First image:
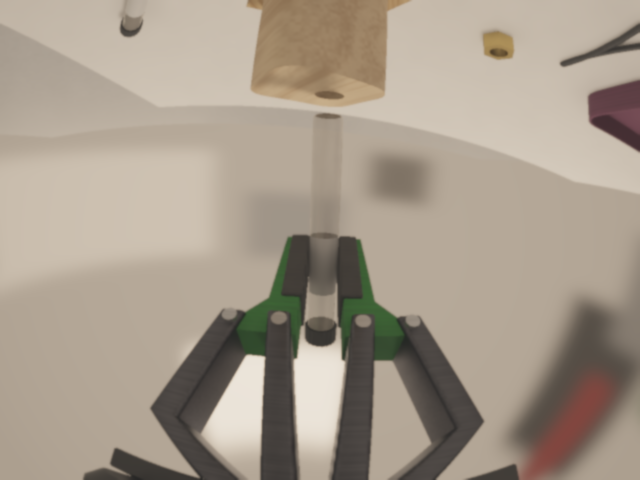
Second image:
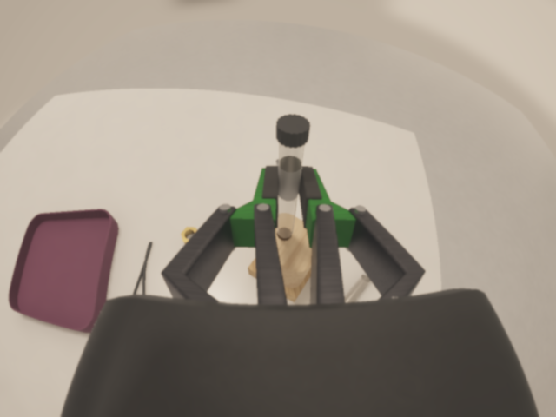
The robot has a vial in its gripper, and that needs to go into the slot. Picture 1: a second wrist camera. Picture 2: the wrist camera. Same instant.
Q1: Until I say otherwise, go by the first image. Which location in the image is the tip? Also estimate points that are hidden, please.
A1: [328, 116]

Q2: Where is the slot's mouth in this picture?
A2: [329, 95]

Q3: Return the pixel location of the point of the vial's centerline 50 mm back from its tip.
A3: [324, 237]

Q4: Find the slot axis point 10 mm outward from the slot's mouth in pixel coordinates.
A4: [327, 117]

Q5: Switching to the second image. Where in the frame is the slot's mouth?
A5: [284, 233]

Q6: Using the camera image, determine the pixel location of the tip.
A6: [285, 231]

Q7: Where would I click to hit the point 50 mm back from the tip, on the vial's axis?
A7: [288, 192]

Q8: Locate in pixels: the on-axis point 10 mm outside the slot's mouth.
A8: [285, 227]

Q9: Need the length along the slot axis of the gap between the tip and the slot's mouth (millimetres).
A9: 10 mm

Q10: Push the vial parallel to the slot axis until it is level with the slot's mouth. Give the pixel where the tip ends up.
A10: [284, 237]

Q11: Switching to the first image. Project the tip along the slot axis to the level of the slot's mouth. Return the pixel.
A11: [330, 93]

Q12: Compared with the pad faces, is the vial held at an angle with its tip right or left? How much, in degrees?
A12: 0°

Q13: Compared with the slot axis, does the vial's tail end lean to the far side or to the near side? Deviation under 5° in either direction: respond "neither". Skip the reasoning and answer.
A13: neither

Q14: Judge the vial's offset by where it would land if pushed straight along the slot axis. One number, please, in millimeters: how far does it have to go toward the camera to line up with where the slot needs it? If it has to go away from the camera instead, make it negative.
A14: -3 mm

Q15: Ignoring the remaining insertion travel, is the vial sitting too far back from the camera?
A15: No.
